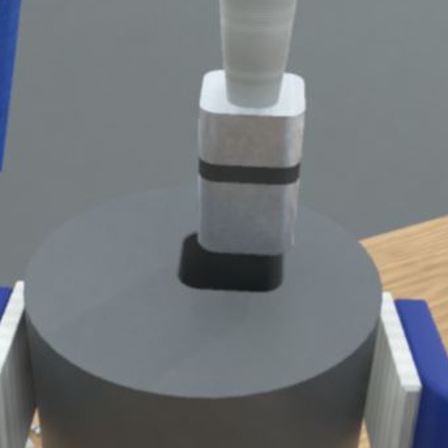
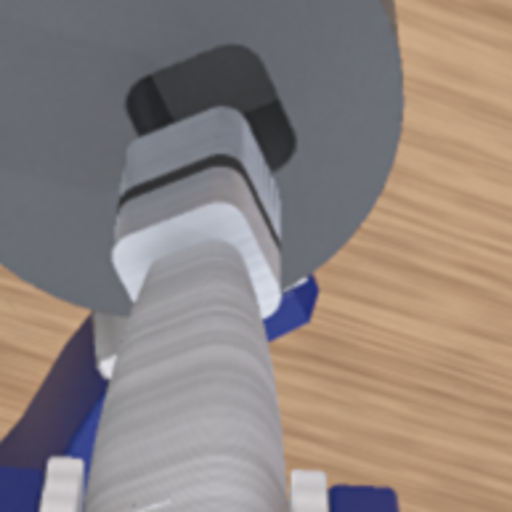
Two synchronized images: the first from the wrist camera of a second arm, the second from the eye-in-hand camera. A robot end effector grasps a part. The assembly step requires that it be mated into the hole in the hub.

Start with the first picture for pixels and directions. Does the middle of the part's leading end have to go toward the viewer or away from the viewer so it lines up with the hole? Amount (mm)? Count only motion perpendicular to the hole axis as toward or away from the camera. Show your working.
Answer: The first picture: tip at (245, 229), hole at (231, 259)
The second picture: tip at (202, 174), hole at (210, 125)
Let g be the gap along the axis, d the offset away from the first picture's camera, and s the offset to the right in the first picture
s ≈ 1.5 mm
In the first picture it looks 3.6 mm out along the axis: 0.82 g + 0.57 d = 3.6
In the second picture it looks -0.4 mm across the axis (right is positive): 0.88 d + 0.47 s = -0.4
Solving: g = 5.3 mm, d = -1.3 mm
Answer: away, 1.3 mm

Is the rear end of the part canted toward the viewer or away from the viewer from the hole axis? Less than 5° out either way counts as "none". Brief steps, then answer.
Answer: Tip at (245, 229)
20 mm back along its center line: (254, 63)
If it were straight, that would be at (254, 63)
The difference has a component of 0.8 px away from the viewer
At about 3.97 px/mm, that's 0.8 / 3.97 = 0.2 mm
Its rear end leans asin(0.2 / 20) = 1° that way, so its tip points toward the viewer
Answer: none

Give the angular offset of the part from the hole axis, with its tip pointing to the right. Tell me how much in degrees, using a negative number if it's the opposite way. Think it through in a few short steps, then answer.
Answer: Tip at (245, 229)
20 mm back along its center line: (254, 63)
If it were straight, that would be at (254, 63)
The difference has a component of 0.0 px to the right
At about 9.83 px/mm, that's 0.0 / 9.83 = 0.0 mm
Its rear end leans asin(0.0 / 20) = 0° that way
Answer: 0
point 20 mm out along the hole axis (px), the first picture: (238, 105)
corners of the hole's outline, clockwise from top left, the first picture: (184, 229), (282, 234), (282, 292), (176, 287)
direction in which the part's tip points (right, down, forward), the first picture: [-0.02, 0.80, 0.60]
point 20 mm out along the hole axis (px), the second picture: (202, 242)
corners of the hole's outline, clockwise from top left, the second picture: (114, 90), (248, 35), (305, 159), (175, 209)
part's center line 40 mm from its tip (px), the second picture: (187, 454)
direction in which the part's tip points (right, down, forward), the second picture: [0.05, -0.59, 0.80]
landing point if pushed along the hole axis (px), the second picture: (204, 145)
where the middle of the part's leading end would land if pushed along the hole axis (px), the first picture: (244, 266)
